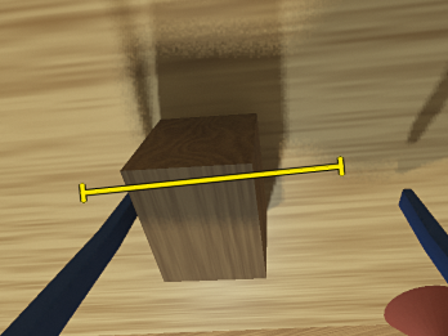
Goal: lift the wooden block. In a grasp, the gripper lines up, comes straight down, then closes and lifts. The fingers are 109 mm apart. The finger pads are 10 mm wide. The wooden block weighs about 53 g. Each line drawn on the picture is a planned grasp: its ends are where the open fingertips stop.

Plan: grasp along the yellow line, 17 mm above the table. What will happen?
It's held firmly, and lifts cleanly.
